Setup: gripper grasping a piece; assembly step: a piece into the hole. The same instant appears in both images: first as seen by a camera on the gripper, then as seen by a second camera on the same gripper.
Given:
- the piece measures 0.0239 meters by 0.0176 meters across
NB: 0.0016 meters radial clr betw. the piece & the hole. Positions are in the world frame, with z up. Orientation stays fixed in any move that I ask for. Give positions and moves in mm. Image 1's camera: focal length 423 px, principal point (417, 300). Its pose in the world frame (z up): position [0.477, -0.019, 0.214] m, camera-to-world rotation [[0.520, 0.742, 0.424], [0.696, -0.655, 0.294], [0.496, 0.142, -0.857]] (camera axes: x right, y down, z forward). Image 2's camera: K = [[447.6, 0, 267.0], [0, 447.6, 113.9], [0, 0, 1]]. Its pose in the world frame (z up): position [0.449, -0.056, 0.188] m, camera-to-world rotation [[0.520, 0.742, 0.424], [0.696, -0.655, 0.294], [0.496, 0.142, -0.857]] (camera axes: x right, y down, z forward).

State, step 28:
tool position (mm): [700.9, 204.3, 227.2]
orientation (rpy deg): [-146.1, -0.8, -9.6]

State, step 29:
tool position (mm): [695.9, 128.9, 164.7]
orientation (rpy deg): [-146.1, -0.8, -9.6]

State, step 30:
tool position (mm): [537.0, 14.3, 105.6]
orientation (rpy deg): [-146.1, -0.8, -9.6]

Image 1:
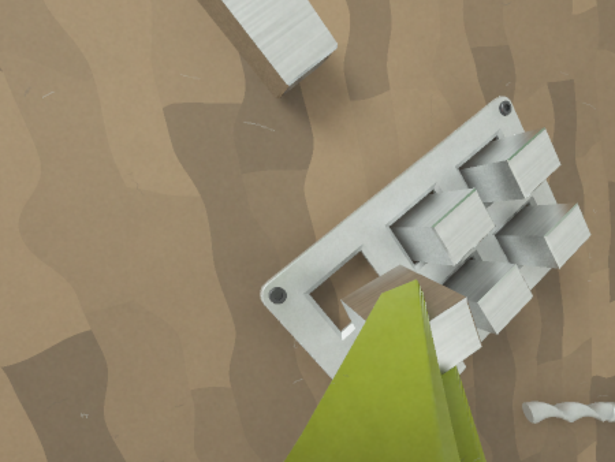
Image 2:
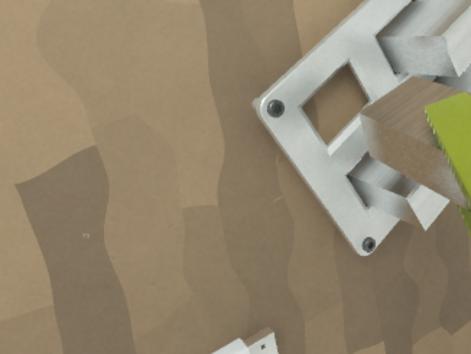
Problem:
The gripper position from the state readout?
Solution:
[537.0, 14.3, 105.6]

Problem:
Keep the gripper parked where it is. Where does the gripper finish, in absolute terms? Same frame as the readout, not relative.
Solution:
[537.0, 14.3, 105.6]

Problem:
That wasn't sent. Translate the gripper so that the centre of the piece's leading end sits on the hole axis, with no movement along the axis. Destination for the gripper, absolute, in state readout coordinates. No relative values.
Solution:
[536.5, 14.3, 105.6]

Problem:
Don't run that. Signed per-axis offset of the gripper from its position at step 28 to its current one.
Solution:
[-163.9, -190.0, -121.6]
